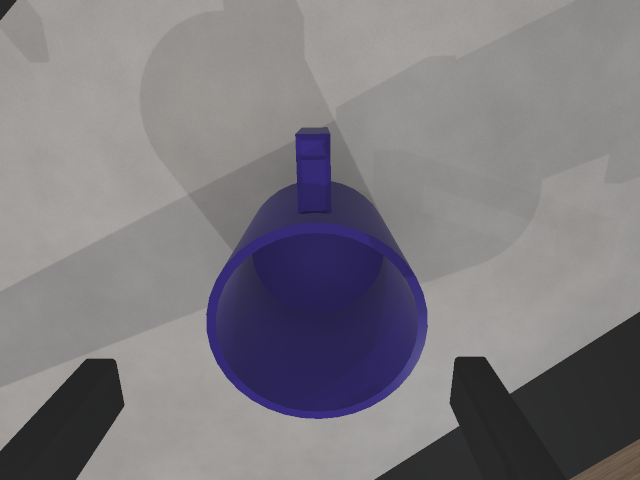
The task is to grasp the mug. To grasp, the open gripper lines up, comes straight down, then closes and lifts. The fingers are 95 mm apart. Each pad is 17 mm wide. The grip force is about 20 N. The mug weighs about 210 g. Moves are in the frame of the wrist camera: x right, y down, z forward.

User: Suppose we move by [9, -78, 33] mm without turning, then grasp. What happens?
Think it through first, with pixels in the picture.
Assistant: Open fingertips: [190, 141] and [445, 139]
Their height above the table: 58 mm
Way in: clear.
The fingers overlap it by 14 mm from their tips.
Width at the pads: 11 mm
Once gripped, the pads press on it head-on.
Weight: about 210 g
Center of mass: [317, 264], 56 mm horizontally from the middle of where it's gripped
The pads can hold that.
Answer: It's held firmly, and lifts cleanly.
